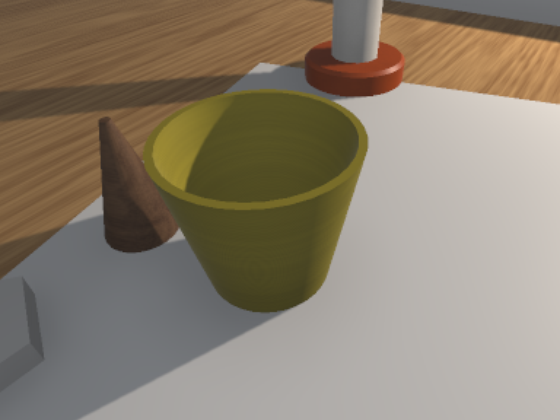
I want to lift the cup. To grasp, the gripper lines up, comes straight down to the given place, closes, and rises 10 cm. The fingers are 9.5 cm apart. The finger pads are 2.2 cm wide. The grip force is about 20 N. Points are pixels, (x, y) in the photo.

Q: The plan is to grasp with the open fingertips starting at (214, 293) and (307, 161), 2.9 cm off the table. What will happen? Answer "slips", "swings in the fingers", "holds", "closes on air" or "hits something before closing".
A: holds
